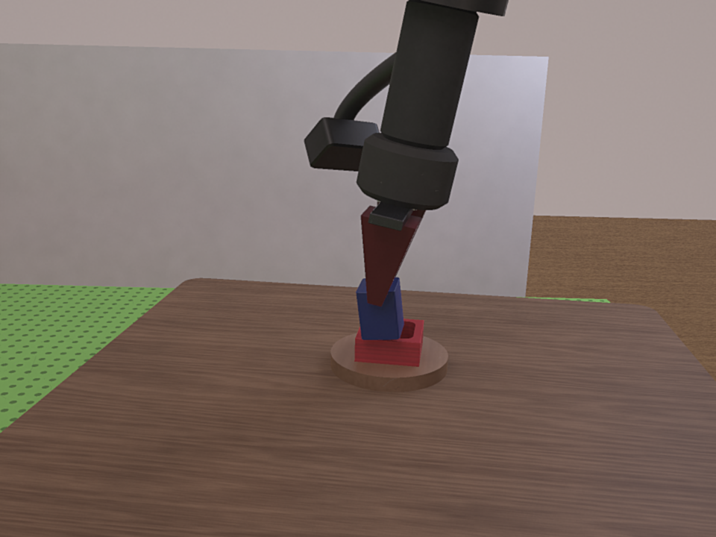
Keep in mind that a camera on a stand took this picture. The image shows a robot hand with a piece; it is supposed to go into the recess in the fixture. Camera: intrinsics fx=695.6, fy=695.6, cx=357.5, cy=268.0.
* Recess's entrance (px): [390, 328]
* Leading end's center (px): [383, 331]
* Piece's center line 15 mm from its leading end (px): [380, 310]
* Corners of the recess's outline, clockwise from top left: [370, 318], [416, 322], [412, 339], [364, 335]
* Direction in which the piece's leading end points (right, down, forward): [0.11, 0.93, 0.35]
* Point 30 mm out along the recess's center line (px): [392, 287]
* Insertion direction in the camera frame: [-0.02, 0.96, 0.29]
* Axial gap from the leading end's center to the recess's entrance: 4.7 mm
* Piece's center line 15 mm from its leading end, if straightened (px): [383, 310]
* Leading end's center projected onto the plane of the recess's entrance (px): [382, 338]

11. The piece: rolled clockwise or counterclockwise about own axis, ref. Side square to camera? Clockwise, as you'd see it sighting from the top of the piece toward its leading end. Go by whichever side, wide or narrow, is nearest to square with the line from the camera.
Clockwise

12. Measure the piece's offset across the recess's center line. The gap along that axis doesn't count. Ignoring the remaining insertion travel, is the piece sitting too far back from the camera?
No.

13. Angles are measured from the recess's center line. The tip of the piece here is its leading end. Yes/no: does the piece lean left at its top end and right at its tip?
yes

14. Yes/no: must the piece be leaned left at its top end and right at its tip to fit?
no
